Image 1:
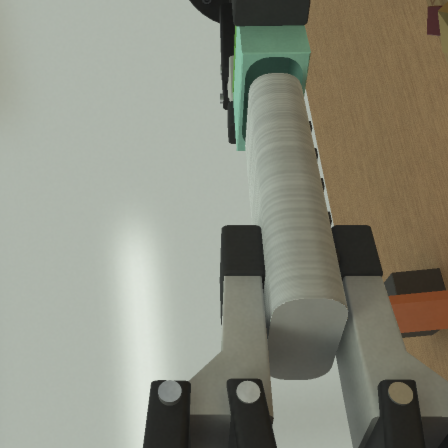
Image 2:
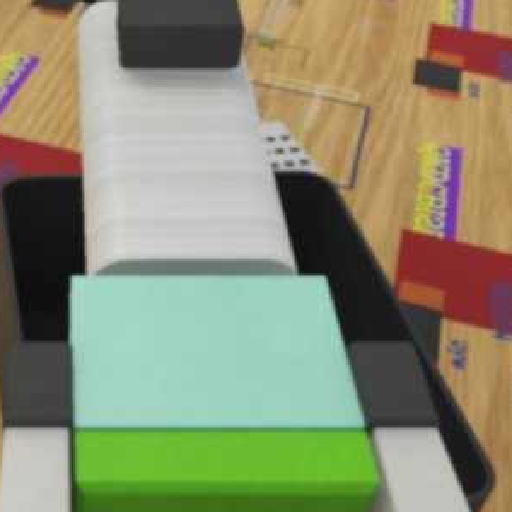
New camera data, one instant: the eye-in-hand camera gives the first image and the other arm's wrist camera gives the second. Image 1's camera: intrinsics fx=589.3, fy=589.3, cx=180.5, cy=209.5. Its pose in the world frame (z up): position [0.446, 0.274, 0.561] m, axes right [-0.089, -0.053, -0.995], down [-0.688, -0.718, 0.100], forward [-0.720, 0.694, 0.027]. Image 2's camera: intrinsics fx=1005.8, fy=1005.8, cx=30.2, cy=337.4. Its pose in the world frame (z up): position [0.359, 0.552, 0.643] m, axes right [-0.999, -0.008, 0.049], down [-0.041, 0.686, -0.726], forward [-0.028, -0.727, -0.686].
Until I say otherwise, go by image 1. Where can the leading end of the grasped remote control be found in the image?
(272, 119)

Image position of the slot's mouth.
(271, 105)

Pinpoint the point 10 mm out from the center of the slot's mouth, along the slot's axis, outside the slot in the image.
(273, 125)

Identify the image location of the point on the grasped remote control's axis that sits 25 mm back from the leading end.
(279, 172)

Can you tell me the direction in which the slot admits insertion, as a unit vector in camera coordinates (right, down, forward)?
[0.02, -0.72, 0.69]

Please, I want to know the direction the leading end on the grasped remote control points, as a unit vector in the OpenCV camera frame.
[0.02, -0.72, 0.69]

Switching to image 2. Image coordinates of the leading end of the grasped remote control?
(192, 293)

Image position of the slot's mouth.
(190, 320)

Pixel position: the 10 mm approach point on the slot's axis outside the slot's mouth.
(185, 277)

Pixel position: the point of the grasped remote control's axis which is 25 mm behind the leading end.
(178, 197)

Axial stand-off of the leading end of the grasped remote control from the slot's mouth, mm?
6.1 mm

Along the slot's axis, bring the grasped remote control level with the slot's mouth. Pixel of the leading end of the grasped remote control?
(195, 320)

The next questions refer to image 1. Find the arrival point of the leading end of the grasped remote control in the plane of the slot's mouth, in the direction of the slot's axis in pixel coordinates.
(270, 107)

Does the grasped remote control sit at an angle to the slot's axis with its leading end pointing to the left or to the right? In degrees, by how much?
0°

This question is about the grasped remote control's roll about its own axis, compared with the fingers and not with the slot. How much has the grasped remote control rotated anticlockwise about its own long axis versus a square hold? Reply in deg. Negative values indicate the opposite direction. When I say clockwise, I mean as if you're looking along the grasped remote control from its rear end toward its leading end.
0

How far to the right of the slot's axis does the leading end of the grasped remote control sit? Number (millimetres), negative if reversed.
-0.2

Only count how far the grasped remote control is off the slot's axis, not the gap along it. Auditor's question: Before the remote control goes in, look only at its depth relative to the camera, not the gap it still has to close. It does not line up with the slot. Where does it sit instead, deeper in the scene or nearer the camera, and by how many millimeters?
Deeper in the scene, 0.8 mm

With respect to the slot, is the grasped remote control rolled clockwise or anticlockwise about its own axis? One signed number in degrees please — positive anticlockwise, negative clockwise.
0

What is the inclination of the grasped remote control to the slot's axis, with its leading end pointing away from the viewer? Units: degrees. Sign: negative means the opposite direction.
0
